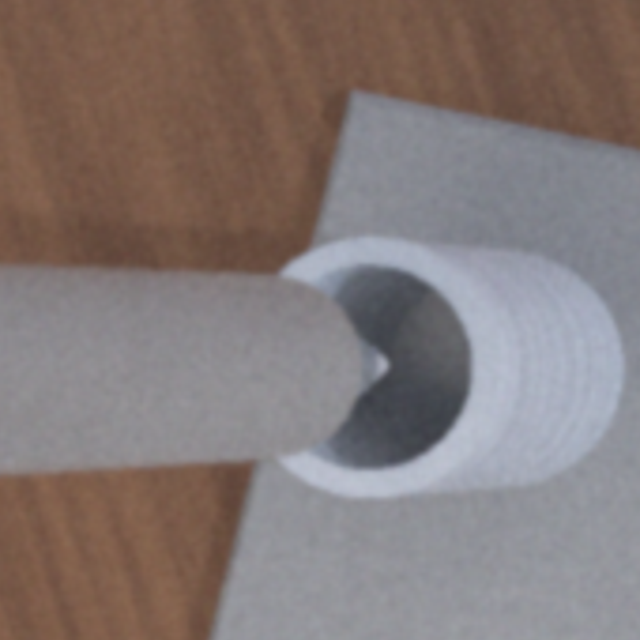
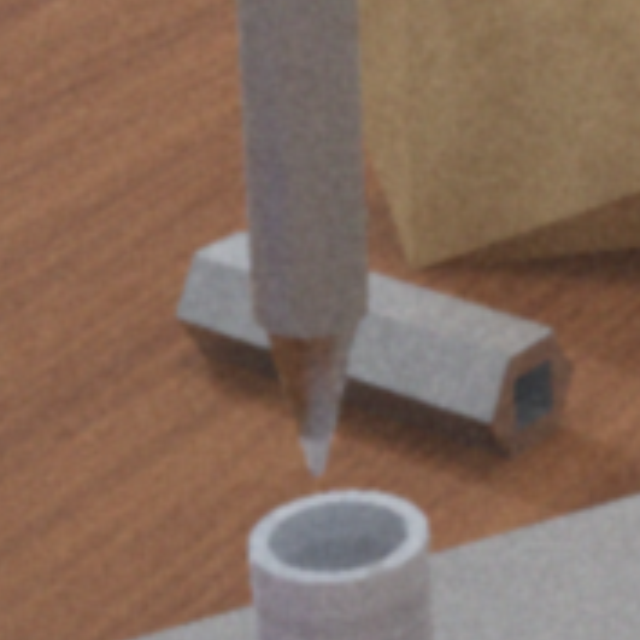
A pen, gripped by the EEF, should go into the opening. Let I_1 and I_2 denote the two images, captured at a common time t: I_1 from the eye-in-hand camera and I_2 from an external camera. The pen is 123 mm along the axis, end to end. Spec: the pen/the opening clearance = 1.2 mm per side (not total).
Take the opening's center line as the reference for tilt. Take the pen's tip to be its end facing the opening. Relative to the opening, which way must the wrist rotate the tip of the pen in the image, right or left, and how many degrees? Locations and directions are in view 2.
Right, 2 degrees
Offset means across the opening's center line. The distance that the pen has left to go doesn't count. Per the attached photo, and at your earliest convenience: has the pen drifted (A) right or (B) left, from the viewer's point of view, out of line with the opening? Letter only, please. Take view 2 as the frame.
B
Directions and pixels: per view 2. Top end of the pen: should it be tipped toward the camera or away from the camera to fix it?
away
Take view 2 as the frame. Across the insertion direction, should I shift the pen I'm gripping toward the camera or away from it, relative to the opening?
I should shift it toward the camera.
